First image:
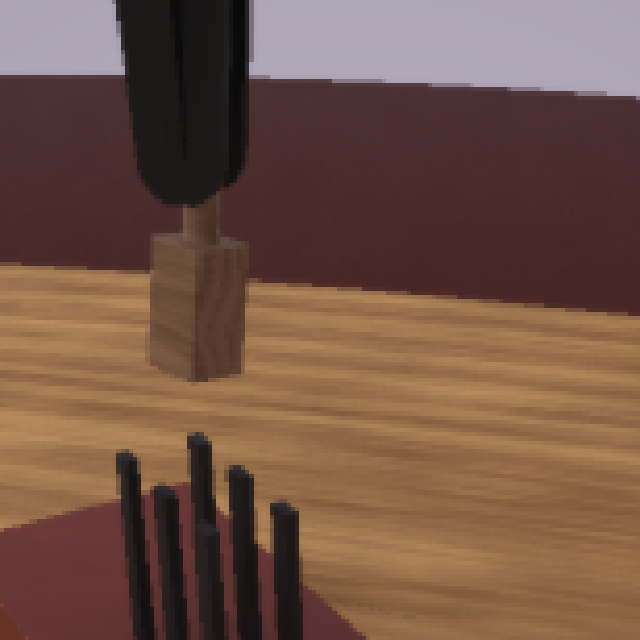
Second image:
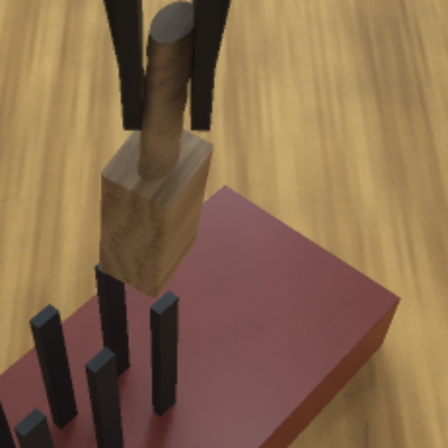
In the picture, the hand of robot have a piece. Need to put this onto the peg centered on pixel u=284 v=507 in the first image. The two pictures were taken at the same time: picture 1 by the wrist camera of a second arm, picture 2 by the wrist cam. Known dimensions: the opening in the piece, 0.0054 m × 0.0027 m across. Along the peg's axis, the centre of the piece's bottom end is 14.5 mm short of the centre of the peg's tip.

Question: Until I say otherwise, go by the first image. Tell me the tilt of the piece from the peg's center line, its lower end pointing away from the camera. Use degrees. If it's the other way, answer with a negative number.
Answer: -3
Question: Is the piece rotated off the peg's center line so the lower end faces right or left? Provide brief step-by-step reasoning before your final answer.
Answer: Lower end at (194, 368)
20 mm back along its center line: (199, 257)
If it were straight, that would be at (187, 258)
The difference has a component of 12.3 px right
At about 5.9 px/mm, that's 12.3 / 5.9 = 2.1 mm
Its top leans asin(2.1 / 20) = 6° that way, so its lower end points left
Answer: Left
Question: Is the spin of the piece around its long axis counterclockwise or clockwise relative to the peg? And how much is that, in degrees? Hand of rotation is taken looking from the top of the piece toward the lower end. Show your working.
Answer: Across its lower end, its midline runs from (168, 374) to (219, 363)
Matched to the peg, that would run from (165, 371) to (223, 365)
So it's rolled about 13° counterclockwise
Answer: Counterclockwise, 13°
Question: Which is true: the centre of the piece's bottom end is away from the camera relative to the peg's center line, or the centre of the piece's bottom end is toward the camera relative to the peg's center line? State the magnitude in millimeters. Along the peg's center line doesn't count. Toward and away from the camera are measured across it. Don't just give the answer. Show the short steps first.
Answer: The first image: lower end at (194, 368), peg at (284, 507)
The second image: lower end at (147, 255), peg at (30, 421)
Let g be the gap along the axis, d the offset away from the first image's camera, and s the offset to the right in the first image
s ≈ -13.6 mm
In the first image it looks 24.8 mm out along the axis: 0.9 g + 0.44 d + 0.01 s = 24.8
In the second image it looks 25.9 mm across the axis (right is positive): 1.0 d + 0.09 s = 25.9
Solving: g = 14.4 mm, d = 27.1 mm
Answer: Away, 27.1 mm
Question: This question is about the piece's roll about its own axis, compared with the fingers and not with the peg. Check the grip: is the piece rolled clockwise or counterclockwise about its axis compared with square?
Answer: Clockwise
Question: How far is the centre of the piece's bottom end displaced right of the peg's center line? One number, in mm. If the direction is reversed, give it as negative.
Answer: -13.6
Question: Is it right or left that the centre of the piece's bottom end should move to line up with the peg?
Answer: Right
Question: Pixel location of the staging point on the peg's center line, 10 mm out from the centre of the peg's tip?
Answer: (281, 451)
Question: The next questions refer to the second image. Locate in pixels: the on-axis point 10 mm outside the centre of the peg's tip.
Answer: (21, 390)
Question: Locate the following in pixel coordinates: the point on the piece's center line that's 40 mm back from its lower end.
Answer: (169, 62)
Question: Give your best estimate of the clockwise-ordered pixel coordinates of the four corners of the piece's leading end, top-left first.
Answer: (139, 212), (196, 241), (156, 300), (97, 269)
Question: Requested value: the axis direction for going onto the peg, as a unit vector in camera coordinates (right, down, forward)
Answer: [-0.01, 0.50, 0.86]
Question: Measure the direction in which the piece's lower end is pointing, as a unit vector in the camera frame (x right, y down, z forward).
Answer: [-0.10, 0.43, 0.90]
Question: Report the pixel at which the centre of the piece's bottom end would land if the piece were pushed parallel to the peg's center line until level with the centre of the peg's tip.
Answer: (149, 308)
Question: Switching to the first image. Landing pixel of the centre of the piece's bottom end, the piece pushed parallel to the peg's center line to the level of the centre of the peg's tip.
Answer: (200, 445)
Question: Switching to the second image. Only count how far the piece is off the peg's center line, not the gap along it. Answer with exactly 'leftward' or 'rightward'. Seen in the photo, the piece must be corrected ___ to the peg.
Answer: leftward
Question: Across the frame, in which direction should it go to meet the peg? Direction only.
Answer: left
